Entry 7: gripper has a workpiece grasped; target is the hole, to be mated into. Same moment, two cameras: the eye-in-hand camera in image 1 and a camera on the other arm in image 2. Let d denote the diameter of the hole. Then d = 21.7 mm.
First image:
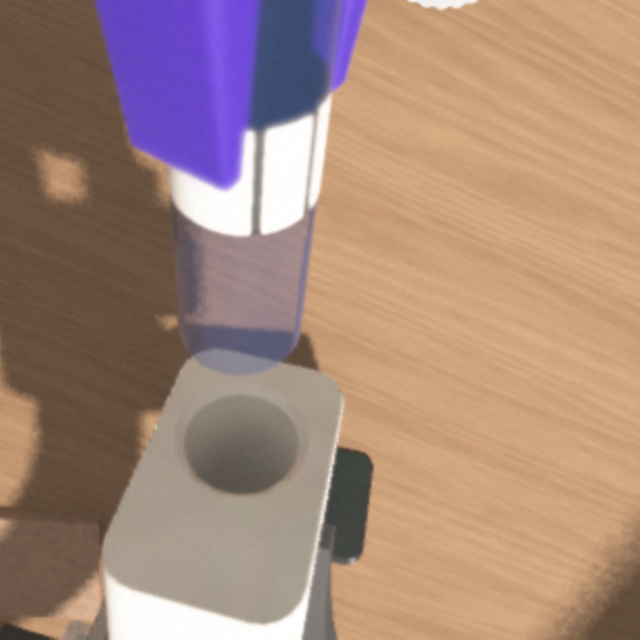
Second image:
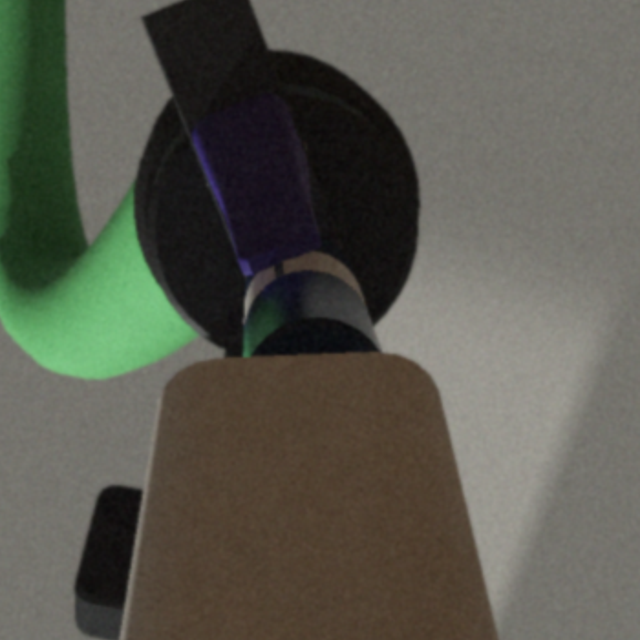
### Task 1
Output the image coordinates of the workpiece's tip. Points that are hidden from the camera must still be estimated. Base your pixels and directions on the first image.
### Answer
(240, 323)
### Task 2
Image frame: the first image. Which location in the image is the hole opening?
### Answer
(242, 435)
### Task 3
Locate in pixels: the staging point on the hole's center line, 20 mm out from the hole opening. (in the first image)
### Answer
(248, 359)
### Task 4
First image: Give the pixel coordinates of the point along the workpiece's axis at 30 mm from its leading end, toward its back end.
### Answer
(243, 200)
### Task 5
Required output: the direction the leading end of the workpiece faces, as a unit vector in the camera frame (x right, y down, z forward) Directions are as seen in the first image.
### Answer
[-0.06, 0.75, 0.66]
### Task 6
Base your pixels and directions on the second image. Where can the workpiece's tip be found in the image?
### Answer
(316, 391)
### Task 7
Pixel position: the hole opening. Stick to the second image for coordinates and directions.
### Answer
(306, 498)
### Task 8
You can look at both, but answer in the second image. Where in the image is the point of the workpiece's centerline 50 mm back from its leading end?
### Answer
(304, 311)
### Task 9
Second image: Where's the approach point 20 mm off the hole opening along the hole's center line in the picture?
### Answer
(303, 420)
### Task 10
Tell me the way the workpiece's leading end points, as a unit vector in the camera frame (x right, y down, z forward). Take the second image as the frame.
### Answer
[0.00, 0.29, -0.96]
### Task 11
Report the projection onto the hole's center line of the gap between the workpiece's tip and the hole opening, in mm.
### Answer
27.3 mm
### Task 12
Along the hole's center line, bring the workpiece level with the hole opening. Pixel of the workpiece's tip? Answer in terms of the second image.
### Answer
(322, 492)
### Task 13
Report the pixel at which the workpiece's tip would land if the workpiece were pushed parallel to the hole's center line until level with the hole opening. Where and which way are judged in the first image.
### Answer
(232, 429)
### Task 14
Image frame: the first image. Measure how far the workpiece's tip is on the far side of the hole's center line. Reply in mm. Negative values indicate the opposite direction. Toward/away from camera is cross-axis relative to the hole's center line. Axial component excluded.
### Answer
1.1
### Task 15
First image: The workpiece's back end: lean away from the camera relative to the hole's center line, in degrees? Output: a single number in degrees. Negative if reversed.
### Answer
-11
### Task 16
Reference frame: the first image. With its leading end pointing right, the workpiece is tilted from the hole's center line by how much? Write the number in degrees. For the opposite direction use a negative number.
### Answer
1
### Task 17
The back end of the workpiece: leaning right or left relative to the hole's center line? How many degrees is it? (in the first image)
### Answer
left, 1 degree
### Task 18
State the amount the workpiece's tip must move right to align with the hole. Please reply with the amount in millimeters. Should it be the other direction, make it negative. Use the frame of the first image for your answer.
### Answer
1.8
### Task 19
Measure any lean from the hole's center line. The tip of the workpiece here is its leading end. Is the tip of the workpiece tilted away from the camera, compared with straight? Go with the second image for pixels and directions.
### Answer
No
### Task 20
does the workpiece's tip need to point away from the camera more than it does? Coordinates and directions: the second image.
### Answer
yes
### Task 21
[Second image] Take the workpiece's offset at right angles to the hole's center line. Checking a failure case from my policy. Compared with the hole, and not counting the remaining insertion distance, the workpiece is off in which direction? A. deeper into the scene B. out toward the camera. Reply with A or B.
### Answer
B
